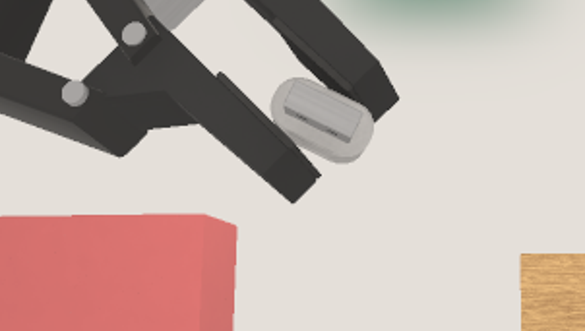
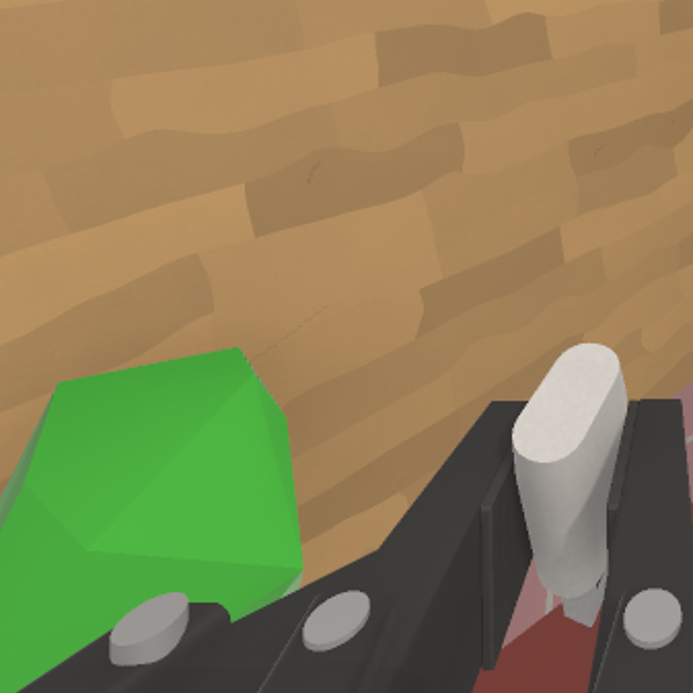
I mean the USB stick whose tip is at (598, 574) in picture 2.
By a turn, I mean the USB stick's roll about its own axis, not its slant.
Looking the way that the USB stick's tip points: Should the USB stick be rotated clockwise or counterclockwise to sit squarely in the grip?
counterclockwise
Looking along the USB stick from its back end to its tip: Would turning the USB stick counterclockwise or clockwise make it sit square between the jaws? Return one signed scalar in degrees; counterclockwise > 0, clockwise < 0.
+19
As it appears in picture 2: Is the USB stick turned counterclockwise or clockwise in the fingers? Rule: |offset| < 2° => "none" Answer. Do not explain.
clockwise
